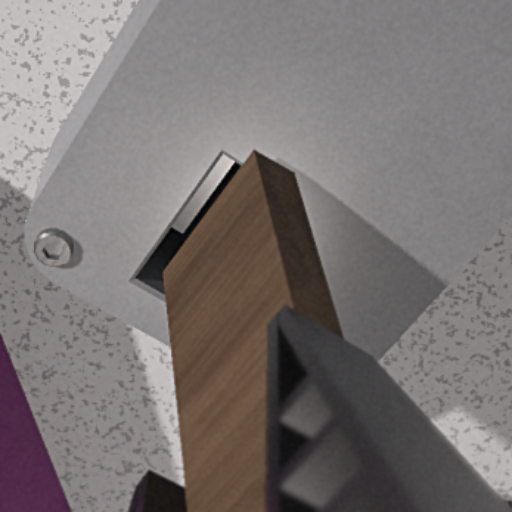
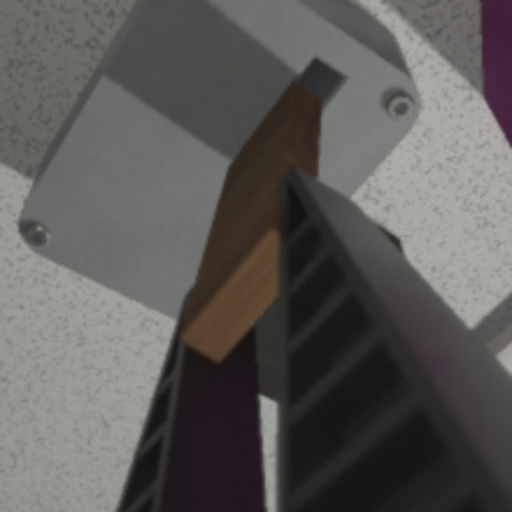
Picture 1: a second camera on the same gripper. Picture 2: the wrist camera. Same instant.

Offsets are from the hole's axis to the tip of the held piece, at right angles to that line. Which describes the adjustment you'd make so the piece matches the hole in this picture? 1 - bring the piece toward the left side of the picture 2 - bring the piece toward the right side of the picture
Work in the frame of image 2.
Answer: 2
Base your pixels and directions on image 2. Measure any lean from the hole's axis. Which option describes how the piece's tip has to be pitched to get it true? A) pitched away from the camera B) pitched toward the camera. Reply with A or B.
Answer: B
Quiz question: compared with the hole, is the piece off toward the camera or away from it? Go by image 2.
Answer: Away from it
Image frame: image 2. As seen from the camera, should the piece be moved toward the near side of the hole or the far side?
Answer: near
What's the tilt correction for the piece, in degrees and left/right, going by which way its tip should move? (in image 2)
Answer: 5.5° left
